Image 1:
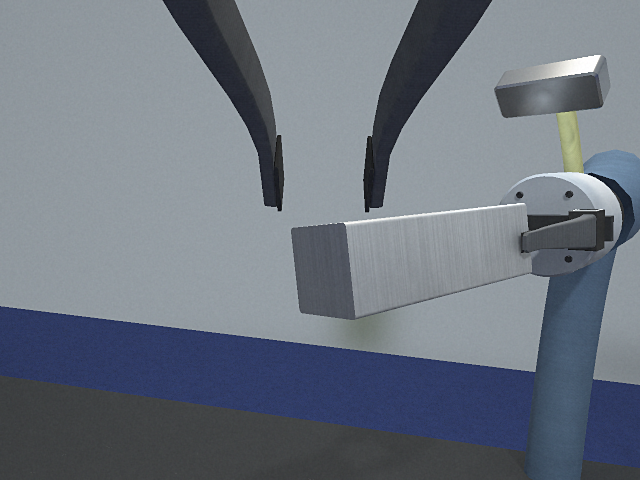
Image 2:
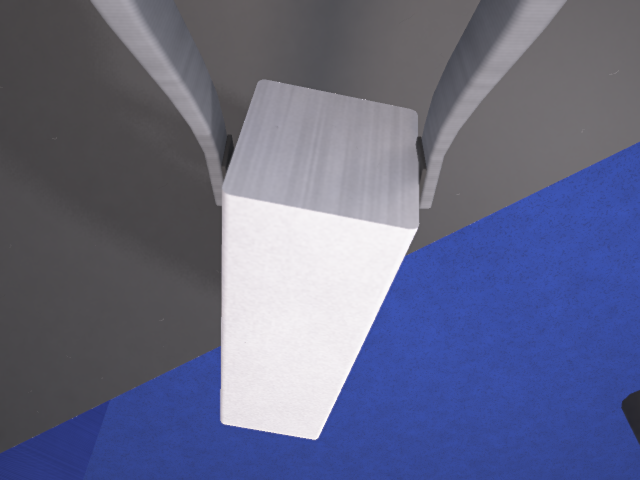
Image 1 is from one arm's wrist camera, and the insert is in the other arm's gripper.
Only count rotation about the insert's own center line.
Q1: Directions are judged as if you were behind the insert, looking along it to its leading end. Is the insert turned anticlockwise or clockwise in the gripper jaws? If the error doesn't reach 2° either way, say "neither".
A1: clockwise
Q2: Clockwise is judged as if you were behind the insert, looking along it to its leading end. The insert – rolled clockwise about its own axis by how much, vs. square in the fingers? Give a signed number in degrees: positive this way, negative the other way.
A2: 6
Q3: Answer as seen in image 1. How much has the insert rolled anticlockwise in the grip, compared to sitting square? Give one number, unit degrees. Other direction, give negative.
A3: 6
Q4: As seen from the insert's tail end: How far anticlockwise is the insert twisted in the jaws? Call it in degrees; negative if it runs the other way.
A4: -6
